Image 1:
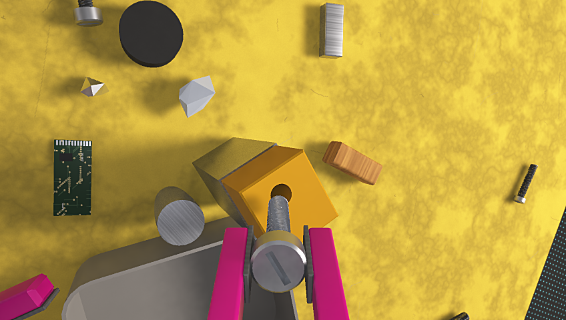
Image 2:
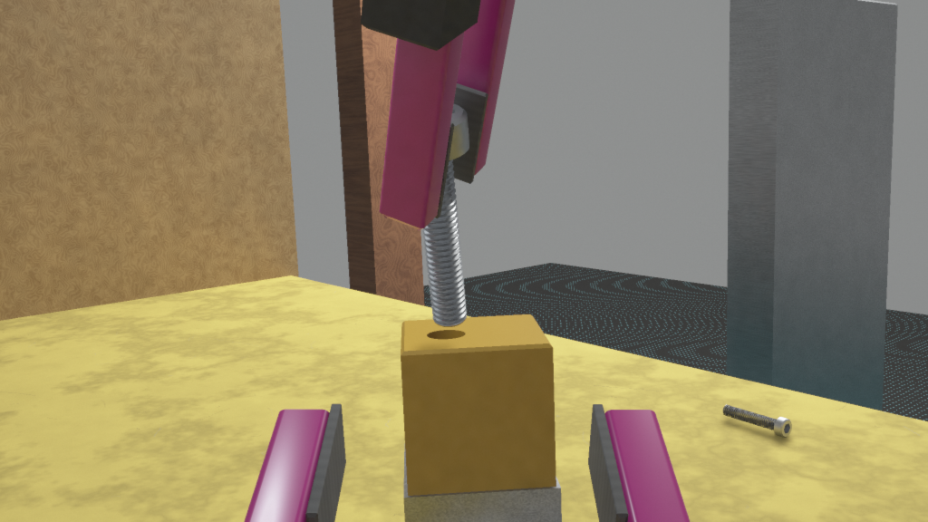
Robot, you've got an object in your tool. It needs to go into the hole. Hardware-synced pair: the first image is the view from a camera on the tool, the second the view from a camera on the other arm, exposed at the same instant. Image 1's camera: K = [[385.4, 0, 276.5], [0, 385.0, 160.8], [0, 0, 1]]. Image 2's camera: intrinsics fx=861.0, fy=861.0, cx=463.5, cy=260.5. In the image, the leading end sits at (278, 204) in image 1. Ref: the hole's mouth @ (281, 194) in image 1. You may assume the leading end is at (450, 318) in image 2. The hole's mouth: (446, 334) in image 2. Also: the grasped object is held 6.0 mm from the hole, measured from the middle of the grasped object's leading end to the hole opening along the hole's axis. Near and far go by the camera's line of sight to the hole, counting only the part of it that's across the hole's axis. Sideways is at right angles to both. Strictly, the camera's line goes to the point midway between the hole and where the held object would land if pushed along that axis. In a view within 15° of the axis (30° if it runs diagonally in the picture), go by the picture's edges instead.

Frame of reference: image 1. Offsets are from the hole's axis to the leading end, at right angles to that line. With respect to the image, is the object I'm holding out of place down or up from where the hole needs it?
down

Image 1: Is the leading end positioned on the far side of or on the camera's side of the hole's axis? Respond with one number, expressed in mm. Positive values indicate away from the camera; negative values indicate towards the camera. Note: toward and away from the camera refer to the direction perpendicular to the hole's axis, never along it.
-1.5

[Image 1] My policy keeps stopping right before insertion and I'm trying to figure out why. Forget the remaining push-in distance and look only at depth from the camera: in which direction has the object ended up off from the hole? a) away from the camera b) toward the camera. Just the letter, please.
b

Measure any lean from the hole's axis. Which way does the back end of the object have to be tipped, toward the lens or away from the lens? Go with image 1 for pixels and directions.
Away from the lens

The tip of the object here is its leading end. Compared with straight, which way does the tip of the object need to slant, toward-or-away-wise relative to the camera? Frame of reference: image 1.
Toward the camera
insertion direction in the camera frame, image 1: [-0.35, -0.09, 0.93]
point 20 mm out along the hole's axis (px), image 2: (443, 267)
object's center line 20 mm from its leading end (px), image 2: (443, 258)
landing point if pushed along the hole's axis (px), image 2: (450, 338)
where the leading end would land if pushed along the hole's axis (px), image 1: (274, 202)

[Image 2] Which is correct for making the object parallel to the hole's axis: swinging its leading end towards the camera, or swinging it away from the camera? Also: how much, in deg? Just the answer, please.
22° towards
